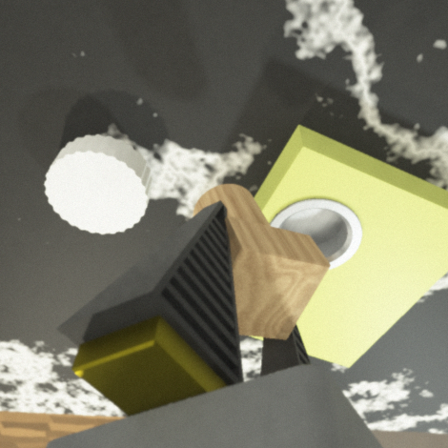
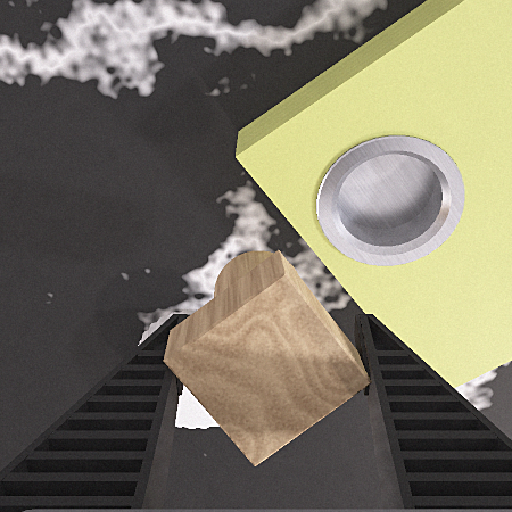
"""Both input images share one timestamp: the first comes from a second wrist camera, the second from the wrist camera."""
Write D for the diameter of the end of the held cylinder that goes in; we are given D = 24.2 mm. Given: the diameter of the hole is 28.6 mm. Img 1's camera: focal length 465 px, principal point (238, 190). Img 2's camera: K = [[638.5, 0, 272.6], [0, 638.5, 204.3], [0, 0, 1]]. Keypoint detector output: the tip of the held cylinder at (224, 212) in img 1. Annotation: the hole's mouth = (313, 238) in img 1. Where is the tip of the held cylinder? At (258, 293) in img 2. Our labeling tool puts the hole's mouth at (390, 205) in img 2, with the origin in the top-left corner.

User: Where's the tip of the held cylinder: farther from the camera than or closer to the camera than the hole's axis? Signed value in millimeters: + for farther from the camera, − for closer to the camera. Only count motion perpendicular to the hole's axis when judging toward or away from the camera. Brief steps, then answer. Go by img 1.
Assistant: Img 1: tip at (224, 212), hole at (313, 238)
Img 2: tip at (258, 293), hole at (390, 205)
Let g be the gap along the axis, d the offset away from img 1's camera, and s the offset to the right in img 1
s ≈ -34.5 mm
In img 1 it looks -15.0 mm out along the axis: 0.66 g + 0.74 d + 0.1 s = -15.0
In img 2 it looks -41.5 mm across the axis (right is positive): 0.72 d + 0.7 s = -41.5
Solving: g = 9.5 mm, d = -24.1 mm
Answer: -24.1
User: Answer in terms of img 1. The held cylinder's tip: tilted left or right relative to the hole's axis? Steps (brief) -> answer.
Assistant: Tip at (224, 212)
30 mm back along its center line: (248, 260)
If it were straight, that would be at (221, 268)
The difference has a component of 27.6 px right
At about 3.08 px/mm, that's 27.6 / 3.08 = 9.0 mm
Its tail end leans asin(9.0 / 30) = 17° that way, so its tip points left
Answer: left
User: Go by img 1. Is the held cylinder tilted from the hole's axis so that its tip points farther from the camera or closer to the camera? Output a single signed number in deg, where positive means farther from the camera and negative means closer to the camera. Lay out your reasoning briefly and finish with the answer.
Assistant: If it were straight, the held cylinder would be seen about 38° from end-on
It's seen about 35° from end-on
Its tail end leans 38 - 35 = 3° closer to the camera, so its tip points farther from the camera
Answer: +3
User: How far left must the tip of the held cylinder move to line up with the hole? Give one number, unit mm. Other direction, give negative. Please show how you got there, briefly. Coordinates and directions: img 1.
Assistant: Tip at (224, 212), hole at (313, 238)
Gap along the axis ≈ 9.7 mm
Pushed straight in, it lands at (225, 197)
Its miss has a component of 85.2 px left
Scale that way ≈ 2.47 px/mm
Offset = 85.2 / 2.47 = 34.5 mm
Answer: -34.5
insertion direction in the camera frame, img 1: [0.02, -0.57, 0.82]
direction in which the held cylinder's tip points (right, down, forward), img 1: [-0.28, -0.48, 0.83]
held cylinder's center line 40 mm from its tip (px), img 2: (267, 355)
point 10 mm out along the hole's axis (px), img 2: (397, 223)
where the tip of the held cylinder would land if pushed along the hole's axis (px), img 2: (259, 273)
